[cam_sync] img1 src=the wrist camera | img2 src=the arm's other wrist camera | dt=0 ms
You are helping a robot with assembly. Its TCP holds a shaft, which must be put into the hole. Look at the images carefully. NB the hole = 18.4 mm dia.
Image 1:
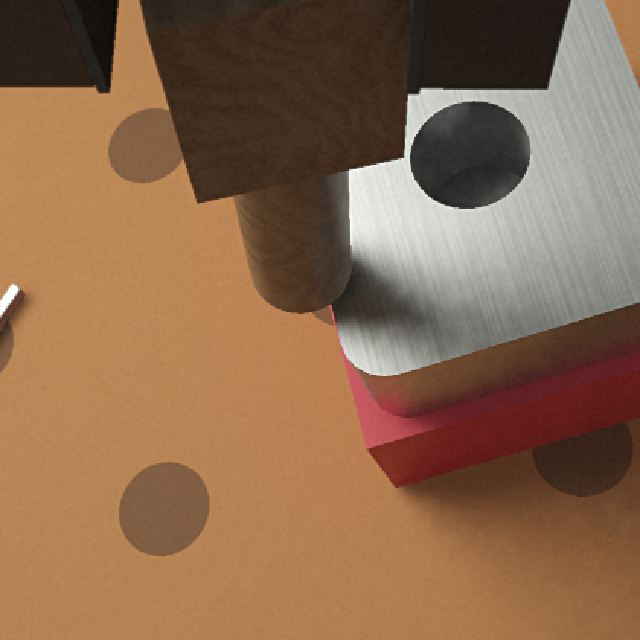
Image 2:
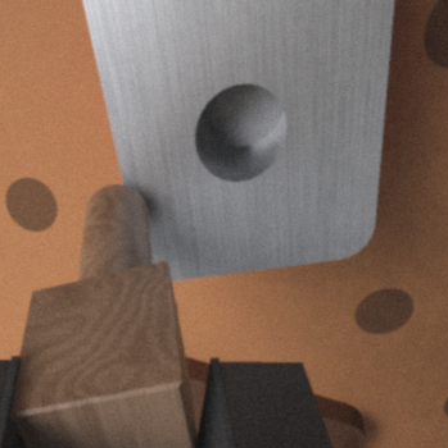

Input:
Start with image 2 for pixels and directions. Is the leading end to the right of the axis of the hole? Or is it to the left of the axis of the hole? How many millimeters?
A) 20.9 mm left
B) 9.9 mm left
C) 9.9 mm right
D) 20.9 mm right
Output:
A
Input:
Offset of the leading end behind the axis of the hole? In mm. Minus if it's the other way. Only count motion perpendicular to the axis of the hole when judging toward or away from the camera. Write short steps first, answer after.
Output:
Image 2: leading end at (116, 217), hole at (239, 135)
Image 1: leading end at (300, 266), hole at (469, 154)
Let g be the gap along the axis, d the offset away from image 2's camera, and s the offset to the right in image 2
s ≈ -20.9 mm
In image 2 it looks 17.1 mm out along the axis: 0.3 g + 0.92 d + 0.24 s = 17.1
In image 1 it looks -10.8 mm out along the axis: 0.49 g - 0.82 d - 0.31 s = -10.8
Solving: g = 3.2 mm, d = 23.0 mm
=> 23.0
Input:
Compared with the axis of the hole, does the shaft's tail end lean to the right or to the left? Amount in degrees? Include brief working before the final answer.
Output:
Leading end at (116, 217)
50 mm back along its center line: (114, 343)
If it were straight, that would be at (63, 344)
The difference has a component of 49.7 px to the right
At about 5.73 px/mm, that's 49.7 / 5.73 = 8.7 mm
Its tail end leans asin(8.7 / 50) = 10° that way, so its leading end points to the left
=> right, 10°
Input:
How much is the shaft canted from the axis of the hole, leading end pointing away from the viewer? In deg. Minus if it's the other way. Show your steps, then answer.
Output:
If it were straight, the shaft would be seen about 27° from end-on
It's seen about 24° from end-on
Its tail end leans 27 - 24 = 3° toward the viewer, so its leading end points away from the viewer
=> 3
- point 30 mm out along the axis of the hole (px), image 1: (446, 41)
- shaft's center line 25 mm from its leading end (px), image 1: (290, 186)
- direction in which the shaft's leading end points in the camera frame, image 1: [0.00, 0.34, 0.94]
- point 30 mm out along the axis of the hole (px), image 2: (232, 196)
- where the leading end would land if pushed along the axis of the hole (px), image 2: (118, 212)
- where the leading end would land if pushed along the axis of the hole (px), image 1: (305, 274)
